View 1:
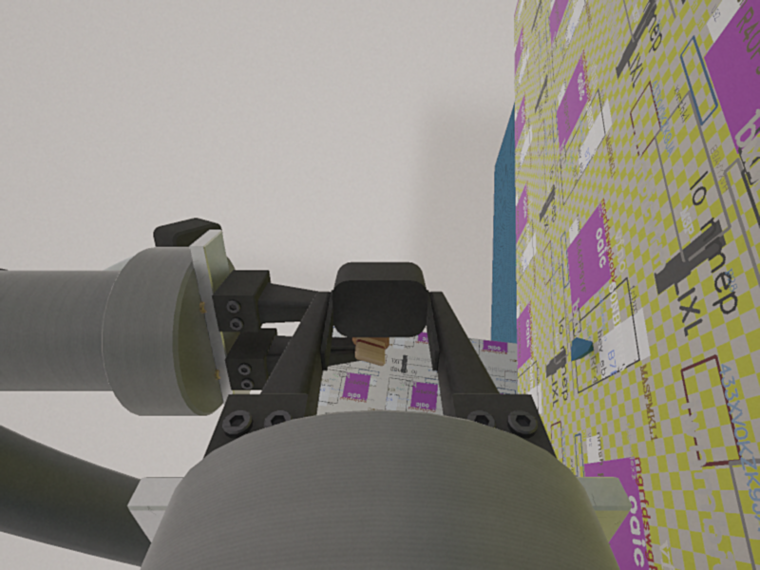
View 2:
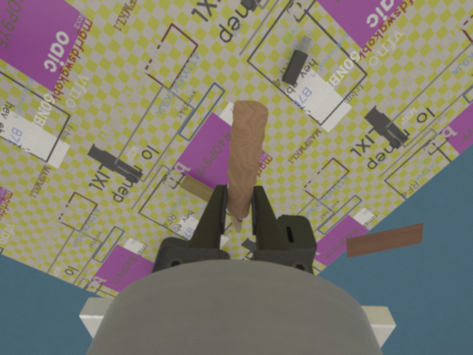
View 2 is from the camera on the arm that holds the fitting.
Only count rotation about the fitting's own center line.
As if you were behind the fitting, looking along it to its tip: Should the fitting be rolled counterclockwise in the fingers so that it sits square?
no
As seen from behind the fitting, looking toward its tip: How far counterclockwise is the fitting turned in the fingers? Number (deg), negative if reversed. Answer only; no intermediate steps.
20.8
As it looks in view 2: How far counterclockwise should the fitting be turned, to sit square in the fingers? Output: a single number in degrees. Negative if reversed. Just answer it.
-20.8
